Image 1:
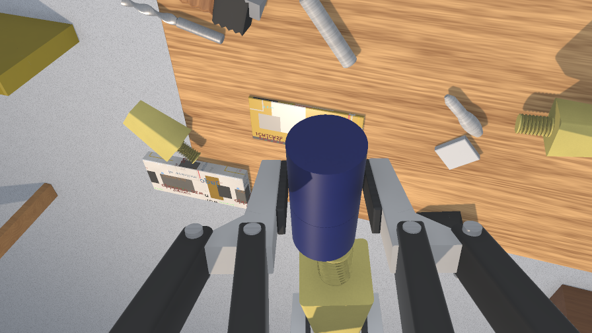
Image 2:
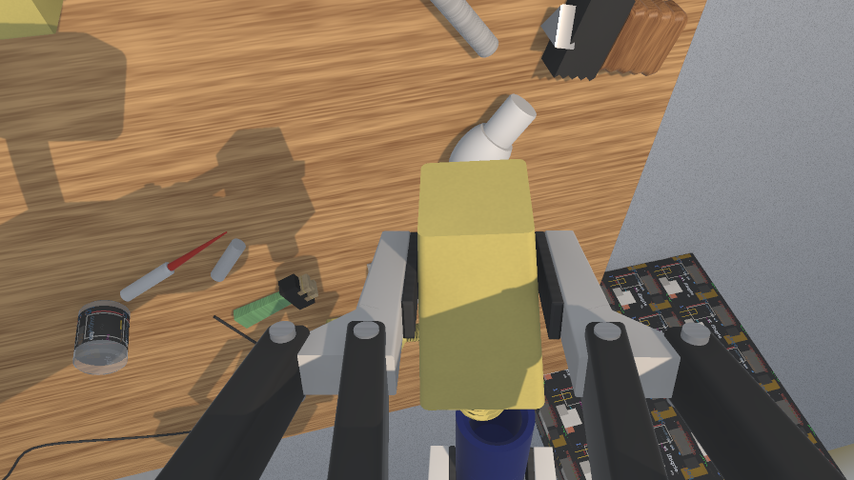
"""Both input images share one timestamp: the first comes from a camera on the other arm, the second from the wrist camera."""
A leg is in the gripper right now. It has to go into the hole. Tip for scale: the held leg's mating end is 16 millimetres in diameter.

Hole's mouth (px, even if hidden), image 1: [323, 232]
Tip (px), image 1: [334, 245]
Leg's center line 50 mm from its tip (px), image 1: [335, 294]
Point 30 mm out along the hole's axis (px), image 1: [322, 267]
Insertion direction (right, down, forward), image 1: [-0.04, -0.64, -0.76]
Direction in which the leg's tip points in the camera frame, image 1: [-0.08, -0.64, -0.77]
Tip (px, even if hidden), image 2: [481, 398]
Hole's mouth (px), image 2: [495, 414]
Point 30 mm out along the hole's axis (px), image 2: [500, 363]
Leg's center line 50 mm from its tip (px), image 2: [477, 296]
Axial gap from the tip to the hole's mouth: 10 mm
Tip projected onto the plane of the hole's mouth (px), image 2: [480, 414]
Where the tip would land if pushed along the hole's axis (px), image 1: [335, 233]

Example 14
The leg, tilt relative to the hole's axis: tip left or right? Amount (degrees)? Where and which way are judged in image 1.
Left, 3°

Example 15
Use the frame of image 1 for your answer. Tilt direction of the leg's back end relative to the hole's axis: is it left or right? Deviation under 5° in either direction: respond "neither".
neither

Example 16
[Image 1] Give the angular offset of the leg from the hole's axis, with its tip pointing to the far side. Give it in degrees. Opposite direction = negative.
-1
